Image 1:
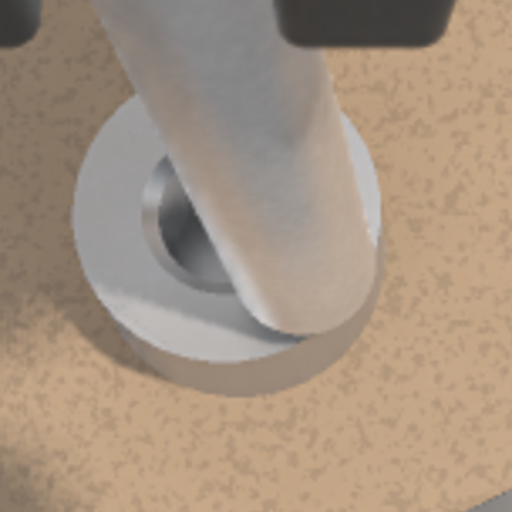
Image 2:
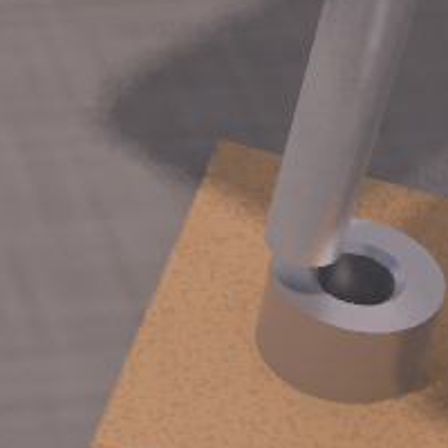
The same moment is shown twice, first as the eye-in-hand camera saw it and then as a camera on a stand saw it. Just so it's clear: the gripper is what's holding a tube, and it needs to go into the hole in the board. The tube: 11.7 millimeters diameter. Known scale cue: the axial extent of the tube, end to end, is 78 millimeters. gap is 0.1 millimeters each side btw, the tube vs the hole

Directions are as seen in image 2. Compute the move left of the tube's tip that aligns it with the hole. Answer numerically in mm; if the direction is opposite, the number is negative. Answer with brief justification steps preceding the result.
Tip at x=302, y=241, hole at x=357, y=272
Gap along the axis ≈ 6.0 mm
Pushed straight in, it lands at x=295, y=272
Its miss has a component of 60.6 px left
Scale that way ≈ 6.87 px/mm
Offset = 60.6 / 6.87 = 8.8 mm
=> -8.8

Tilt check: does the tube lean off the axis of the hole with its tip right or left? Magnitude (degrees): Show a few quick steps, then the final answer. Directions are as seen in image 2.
Tip at x=302, y=241
30 mm back along its center line: x=350, y=70
If it were straight, that would be at x=342, y=72
The difference has a component of 7.8 px right
At about 7.47 px/mm, that's 7.8 / 7.47 = 1.0 mm
Its back end leans asin(1.0 / 30) = 2° that way, so its tip points left
=> 2° left

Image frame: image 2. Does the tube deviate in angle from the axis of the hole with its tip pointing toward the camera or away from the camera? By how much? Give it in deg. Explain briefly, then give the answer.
If it were straight, the tube would be seen about 51° from end-on
It's seen about 53° from end-on
Its back end leans 53 - 51 = 2° away from the camera, so its tip points toward the camera
=> 2° toward

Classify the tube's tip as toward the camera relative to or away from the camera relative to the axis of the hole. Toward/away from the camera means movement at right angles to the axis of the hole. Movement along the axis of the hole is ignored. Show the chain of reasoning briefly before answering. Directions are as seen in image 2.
Image 2: tip at x=302, y=241, hole at x=357, y=272
Image 1: tip at x=304, y=264, hole at x=226, y=211
Let g be the gap along the axis, d the offset away from image 2's camera, and s the offset to the right in image 2
s ≈ -8.8 mm
In image 2 it looks 2.5 mm out along the axis: 0.78 g + 0.63 d + 0.01 s = 2.5
In image 1 it looks 4.5 mm across the axis (right is positive): -0.99 d - 0.15 s = 4.5
Solving: g = 5.9 mm, d = -3.2 mm
=> Toward
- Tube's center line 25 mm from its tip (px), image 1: x=266, y=163
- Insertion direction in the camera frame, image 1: [0.02, 0.16, 0.99]
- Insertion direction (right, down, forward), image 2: [-0.07, 0.74, 0.66]
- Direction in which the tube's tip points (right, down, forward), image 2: [-0.11, 0.75, 0.65]
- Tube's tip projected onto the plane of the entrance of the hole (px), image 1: x=308, y=283
